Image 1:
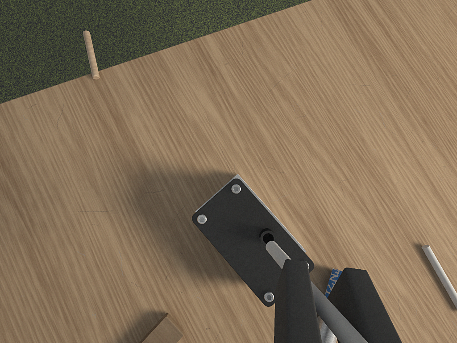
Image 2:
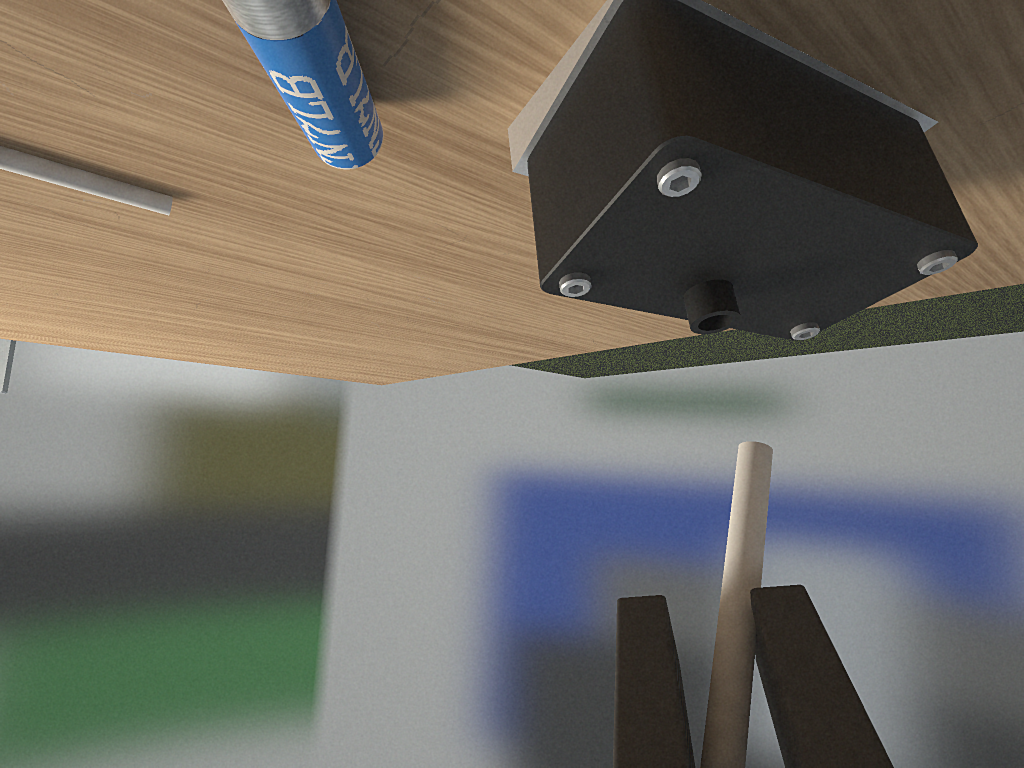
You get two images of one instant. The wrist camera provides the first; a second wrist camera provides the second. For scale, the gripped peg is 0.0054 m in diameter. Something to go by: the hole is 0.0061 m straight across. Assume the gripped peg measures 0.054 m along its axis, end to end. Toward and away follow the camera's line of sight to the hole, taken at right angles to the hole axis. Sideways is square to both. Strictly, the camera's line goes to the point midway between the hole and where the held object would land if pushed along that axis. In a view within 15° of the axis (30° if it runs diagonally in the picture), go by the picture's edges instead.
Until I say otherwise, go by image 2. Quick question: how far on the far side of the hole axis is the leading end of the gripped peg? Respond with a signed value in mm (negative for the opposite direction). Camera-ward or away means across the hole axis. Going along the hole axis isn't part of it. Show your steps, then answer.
Image 2: tip at [755, 448], hole at [715, 323]
Image 1: tip at [271, 246], hole at [268, 238]
Let g be the gap along the axis, d the offset away from image 2's camera, and s the offset to the right in image 2
s ≈ 1.5 mm
In image 2 it looks 22.6 mm out along the axis: 0.91 g + 0.42 d = 22.6
In image 1 it looks 3.5 mm out along the axis: 0.26 g - 0.88 d - 0.4 s = 3.5
Solving: g = 23.7 mm, d = 2.4 mm
=> 2.4
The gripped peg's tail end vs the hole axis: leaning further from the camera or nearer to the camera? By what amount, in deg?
14° nearer
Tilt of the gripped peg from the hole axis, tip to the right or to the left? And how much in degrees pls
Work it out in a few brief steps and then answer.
Tip at [755, 448]
30 mm back along its center line: [736, 632]
If it were straight, that would be at [803, 641]
The difference has a component of 62.8 px to the left
At about 7.27 px/mm, that's 62.8 / 7.27 = 8.6 mm
Its tail end leans asin(8.6 / 30) = 17° that way, so its tip points to the right
=> 17° right
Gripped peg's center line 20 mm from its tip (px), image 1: [293, 271]
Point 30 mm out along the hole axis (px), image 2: [753, 483]
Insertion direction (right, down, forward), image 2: [-0.07, -0.92, 0.38]
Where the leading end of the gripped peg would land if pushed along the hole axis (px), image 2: [724, 326]
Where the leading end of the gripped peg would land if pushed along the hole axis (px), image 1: [265, 234]
